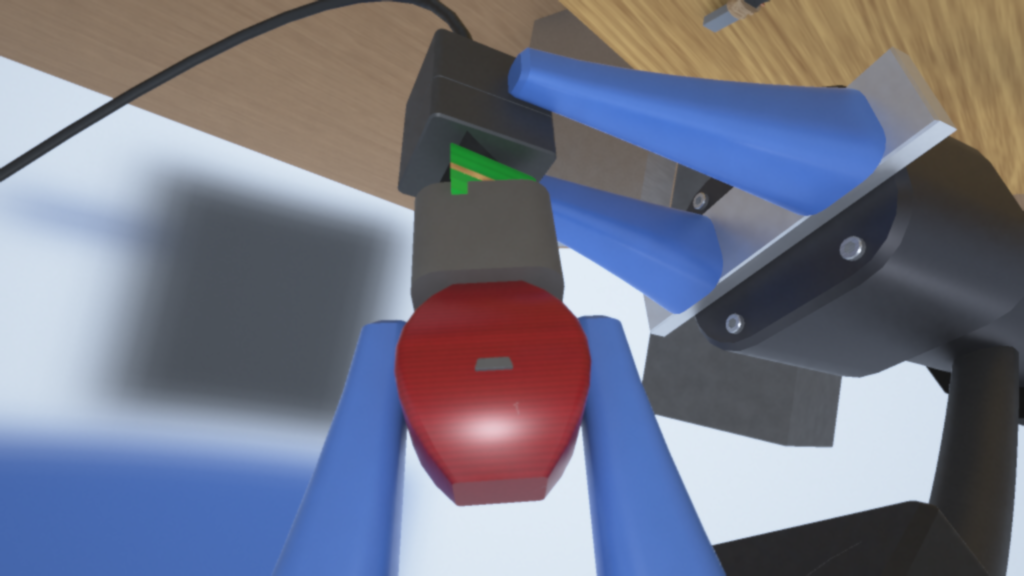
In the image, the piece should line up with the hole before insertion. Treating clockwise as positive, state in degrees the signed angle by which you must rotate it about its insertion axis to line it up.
+25°

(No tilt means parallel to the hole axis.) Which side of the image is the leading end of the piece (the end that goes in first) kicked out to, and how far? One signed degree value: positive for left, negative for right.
2°

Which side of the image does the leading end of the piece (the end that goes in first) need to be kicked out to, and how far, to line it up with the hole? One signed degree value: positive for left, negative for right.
-2°

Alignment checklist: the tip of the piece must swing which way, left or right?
right

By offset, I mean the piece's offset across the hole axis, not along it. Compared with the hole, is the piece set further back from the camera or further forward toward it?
Further forward

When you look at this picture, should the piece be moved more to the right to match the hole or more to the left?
left

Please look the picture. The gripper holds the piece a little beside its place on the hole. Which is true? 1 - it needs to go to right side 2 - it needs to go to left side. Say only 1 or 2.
2

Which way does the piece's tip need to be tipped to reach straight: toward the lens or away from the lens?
Toward the lens, by 6°.

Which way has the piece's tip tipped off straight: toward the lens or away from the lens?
Away from the lens, by 6°.

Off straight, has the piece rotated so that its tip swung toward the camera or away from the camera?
Away from the camera
